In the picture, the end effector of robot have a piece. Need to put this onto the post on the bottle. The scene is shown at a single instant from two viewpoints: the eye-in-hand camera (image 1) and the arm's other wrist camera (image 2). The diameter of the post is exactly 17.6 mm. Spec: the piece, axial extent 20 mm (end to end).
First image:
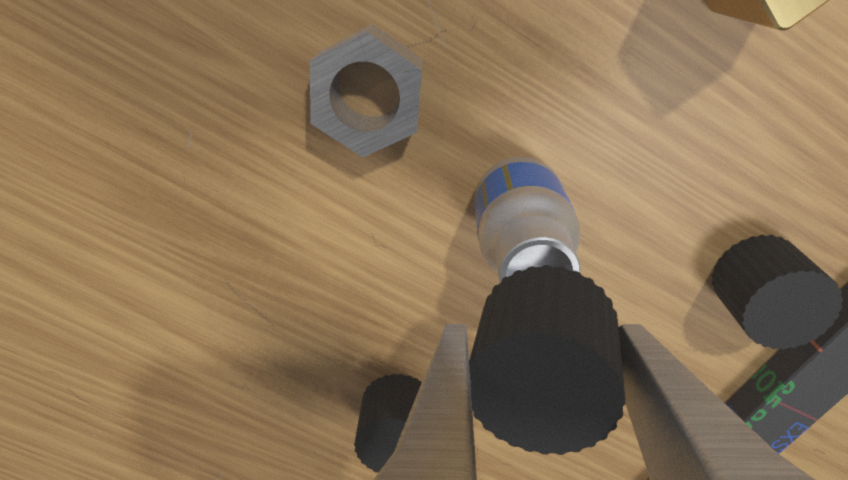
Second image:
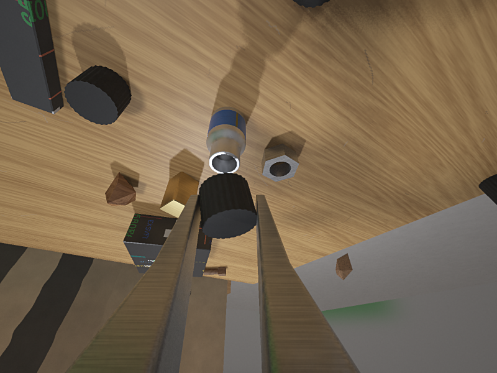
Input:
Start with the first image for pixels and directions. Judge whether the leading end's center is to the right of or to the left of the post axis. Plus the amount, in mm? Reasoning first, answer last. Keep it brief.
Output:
Leading end at (548, 322), post at (539, 274)
Gap along the axis ≈ 18.3 mm
Pushed straight on, it lands at (534, 272)
Its miss has a component of 4.3 px to the left
Scale that way ≈ 4.7 px/mm
Offset = 4.3 / 4.7 = 0.9 mm
So: left, 0.9 mm
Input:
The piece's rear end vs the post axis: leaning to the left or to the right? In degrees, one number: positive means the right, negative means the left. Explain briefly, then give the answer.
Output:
Leading end at (548, 322)
20 mm back along its center line: (542, 395)
If it were straight, that would be at (568, 398)
The difference has a component of 25.1 px to the left
At about 6.44 px/mm, that's 25.1 / 6.44 = 3.9 mm
Its rear end leans asin(3.9 / 20) = 11° that way, so its leading end points to the right
So: -11
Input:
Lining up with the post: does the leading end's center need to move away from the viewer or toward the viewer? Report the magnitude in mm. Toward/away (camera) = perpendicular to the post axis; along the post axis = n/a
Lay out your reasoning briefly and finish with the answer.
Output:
The first image: leading end at (548, 322), post at (539, 274)
The second image: leading end at (224, 189), post at (224, 163)
Let g be the gap along the axis, d the offset away from the first image's camera, and s the offset to the right in the first image
s ≈ -0.9 mm
In the first image it looks 9.2 mm out along the axis: 0.53 g + 0.85 d + 0.01 s = 9.2
In the second image it looks 12.9 mm out along the axis: 0.69 g - 0.65 d + 0.31 s = 12.9
Solving: g = 18.5 mm, d = -0.7 mm
So: away, 0.7 mm
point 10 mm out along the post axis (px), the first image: (546, 300)
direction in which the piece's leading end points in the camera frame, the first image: [0.24, -0.45, 0.86]
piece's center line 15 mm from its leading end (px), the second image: (228, 215)
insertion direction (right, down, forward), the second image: [0.00, -0.76, 0.65]
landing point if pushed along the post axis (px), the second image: (226, 164)
